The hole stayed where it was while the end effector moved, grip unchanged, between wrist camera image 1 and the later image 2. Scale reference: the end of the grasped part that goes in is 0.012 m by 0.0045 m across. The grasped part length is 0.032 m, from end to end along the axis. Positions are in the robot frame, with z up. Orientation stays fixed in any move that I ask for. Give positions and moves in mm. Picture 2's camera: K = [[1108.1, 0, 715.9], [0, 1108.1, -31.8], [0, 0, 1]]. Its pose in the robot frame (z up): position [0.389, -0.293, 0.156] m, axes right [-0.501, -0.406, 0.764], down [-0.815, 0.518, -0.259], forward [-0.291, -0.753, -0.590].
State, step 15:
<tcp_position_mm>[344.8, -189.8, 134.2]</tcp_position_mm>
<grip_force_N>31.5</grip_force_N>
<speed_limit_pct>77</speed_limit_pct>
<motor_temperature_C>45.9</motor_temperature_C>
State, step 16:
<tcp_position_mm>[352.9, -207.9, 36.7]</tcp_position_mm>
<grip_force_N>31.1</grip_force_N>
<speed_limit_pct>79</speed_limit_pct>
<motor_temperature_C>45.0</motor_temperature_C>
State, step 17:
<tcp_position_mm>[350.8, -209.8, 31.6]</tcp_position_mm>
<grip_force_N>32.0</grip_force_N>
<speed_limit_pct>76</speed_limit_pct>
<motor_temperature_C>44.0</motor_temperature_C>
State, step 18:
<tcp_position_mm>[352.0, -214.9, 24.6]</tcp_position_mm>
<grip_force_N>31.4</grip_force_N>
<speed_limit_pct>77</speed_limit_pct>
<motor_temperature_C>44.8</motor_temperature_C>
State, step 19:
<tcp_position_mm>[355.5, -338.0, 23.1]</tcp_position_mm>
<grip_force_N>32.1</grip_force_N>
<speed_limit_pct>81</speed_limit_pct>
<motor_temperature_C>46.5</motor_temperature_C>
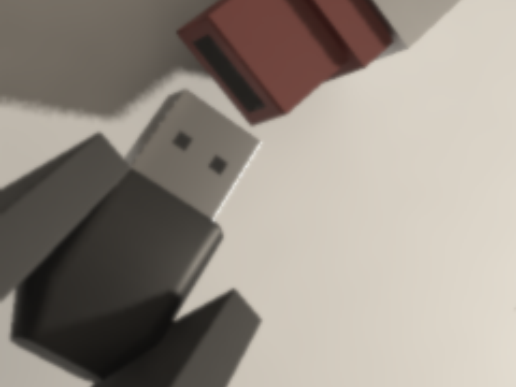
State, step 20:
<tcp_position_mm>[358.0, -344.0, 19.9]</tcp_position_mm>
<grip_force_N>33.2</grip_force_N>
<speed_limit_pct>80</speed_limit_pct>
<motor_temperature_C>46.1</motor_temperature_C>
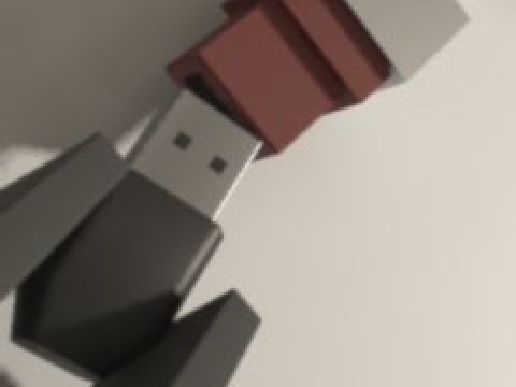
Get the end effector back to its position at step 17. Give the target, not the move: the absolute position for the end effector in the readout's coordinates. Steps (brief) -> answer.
Now at [358.0, -344.0, 19.9]
Move by [-7.2, 134.2, 11.7]
x: 358.0 - 7.2 = 350.8
y: -344.0 + 134.2 = -209.8
z: 19.9 + 11.7 = 31.6
Final answer: [350.8, -209.8, 31.6]
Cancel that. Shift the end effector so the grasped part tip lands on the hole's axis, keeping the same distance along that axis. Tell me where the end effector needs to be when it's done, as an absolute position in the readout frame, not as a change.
[358.0, -344.0, 18.2]
